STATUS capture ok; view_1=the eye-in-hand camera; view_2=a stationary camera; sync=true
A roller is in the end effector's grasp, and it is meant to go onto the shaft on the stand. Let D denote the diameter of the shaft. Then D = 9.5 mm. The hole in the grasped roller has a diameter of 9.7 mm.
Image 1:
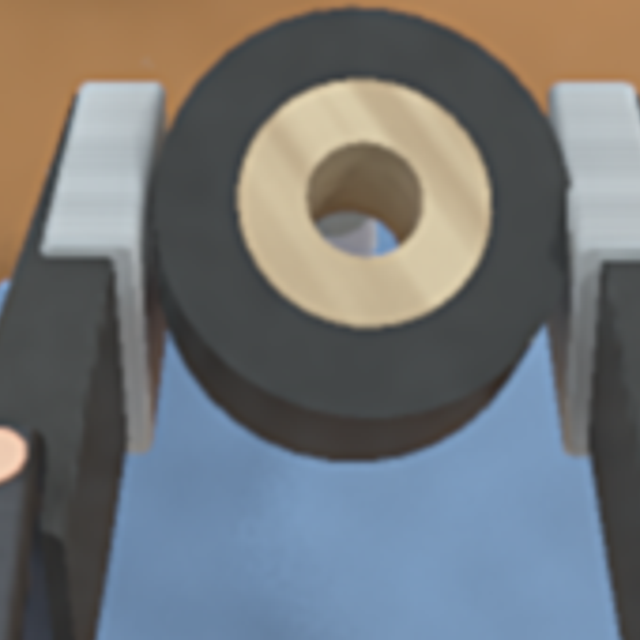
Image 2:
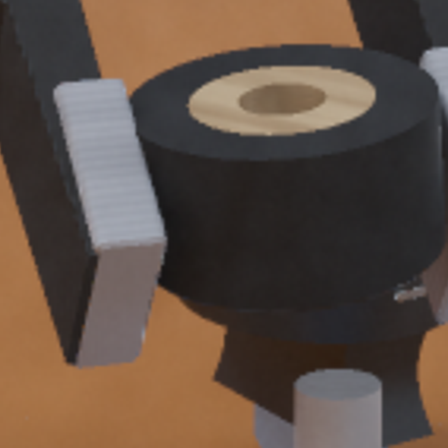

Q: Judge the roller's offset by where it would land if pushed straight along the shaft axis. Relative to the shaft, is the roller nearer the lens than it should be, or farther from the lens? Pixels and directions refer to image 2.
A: Farther
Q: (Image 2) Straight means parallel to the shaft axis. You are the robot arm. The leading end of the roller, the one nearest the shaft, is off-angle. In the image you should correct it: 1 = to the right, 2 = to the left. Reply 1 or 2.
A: 2
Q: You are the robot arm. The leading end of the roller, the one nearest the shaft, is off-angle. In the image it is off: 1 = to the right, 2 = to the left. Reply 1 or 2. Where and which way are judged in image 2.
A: 1
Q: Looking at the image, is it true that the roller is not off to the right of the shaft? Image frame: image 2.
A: Yes
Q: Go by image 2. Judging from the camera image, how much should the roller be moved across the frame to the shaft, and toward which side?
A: 4.9 mm toward the right
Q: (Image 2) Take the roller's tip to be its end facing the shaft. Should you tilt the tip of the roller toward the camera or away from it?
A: toward
